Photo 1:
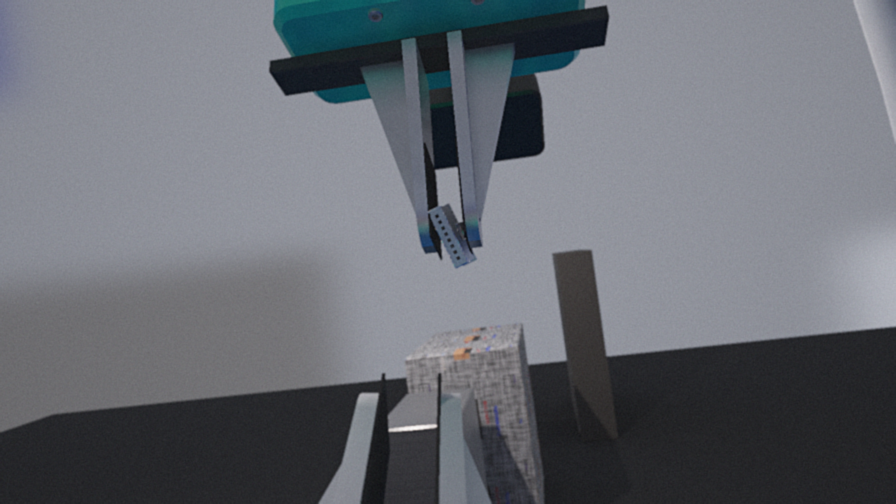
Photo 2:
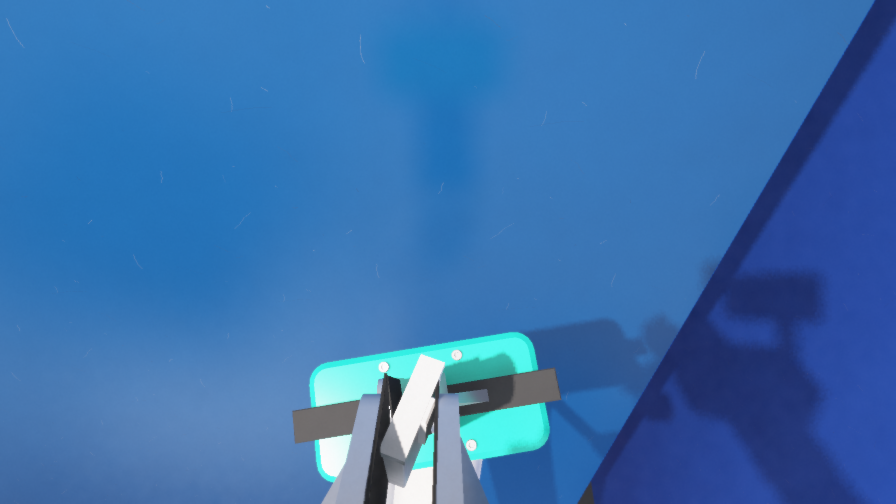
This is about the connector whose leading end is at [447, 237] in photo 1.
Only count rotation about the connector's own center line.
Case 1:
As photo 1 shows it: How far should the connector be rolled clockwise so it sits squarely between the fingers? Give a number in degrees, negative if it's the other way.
+20

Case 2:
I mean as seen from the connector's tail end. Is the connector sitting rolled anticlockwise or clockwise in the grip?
Clockwise

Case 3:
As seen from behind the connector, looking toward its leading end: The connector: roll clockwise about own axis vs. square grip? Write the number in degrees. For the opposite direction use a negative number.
+20
